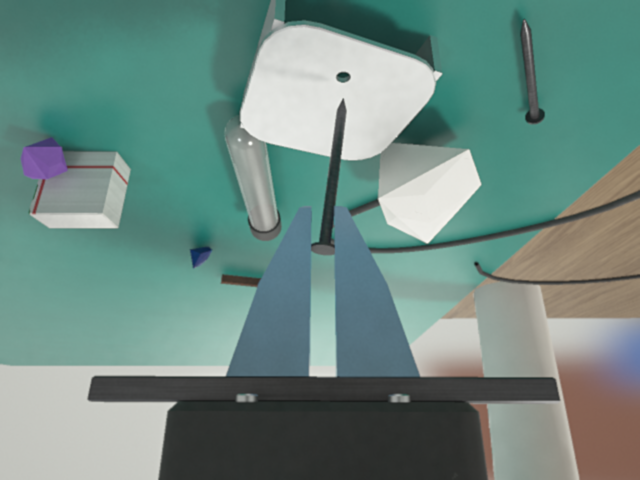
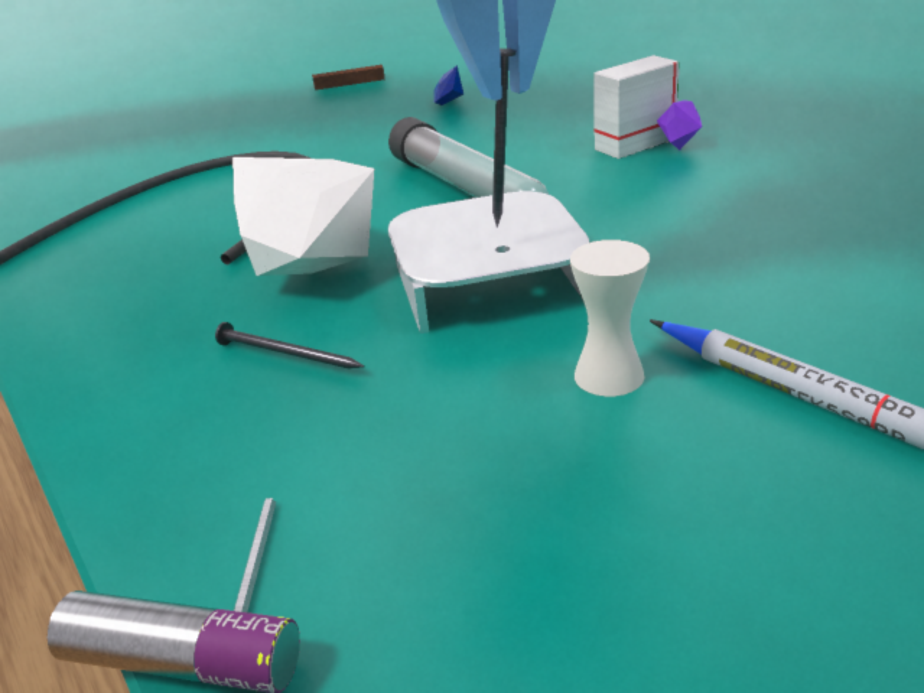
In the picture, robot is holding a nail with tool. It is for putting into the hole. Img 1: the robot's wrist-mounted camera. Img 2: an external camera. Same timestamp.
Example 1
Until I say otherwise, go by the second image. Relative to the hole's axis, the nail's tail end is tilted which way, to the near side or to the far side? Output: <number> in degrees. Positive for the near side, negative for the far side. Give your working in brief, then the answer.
Tip at [497, 227]
50 mm back along its center line: [502, 71]
If it were straight, that would be at [485, 74]
The difference has a component of 2.8 px to the far side
At about 0.92 px/mm, that's 2.8 / 0.92 = 3.0 mm
Its tail end leans asin(3.0 / 50) = 3° that way, so its tip points to the near side
Final answer: -3

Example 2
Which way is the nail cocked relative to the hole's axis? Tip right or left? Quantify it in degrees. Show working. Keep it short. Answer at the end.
Tip at [497, 227]
50 mm back along its center line: [502, 71]
If it were straight, that would be at [485, 74]
The difference has a component of 17.1 px right
At about 3.33 px/mm, that's 17.1 / 3.33 = 5.1 mm
Its tail end leans asin(5.1 / 50) = 6° that way, so its tip points left
Final answer: Left, 6 degrees

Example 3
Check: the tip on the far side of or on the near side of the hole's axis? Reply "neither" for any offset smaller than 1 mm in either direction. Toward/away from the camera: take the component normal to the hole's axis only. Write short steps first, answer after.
The second image: tip at [497, 227], hole at [502, 249]
The first image: tip at [343, 98], hole at [343, 77]
Let g be the gap along the axis, d the offset away from the second image's camera, and s the offset to the right in the second image
s ≈ -1.3 mm
In the second image it looks 7.3 mm out along the axis: 0.9 g + 0.44 d = 7.3
In the first image it looks -0.1 mm across the axis (right is positive): -0.6 d - 0.8 s = -0.1
Solving: g = 7.2 mm, d = 1.9 mm
Final answer: Far side
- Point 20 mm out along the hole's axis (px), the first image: [344, 124]
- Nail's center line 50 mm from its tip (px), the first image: [326, 230]
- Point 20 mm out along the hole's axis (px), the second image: [498, 193]
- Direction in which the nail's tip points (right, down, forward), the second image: [-0.02, 0.87, 0.49]
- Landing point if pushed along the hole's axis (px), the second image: [498, 246]
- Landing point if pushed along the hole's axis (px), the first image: [342, 82]
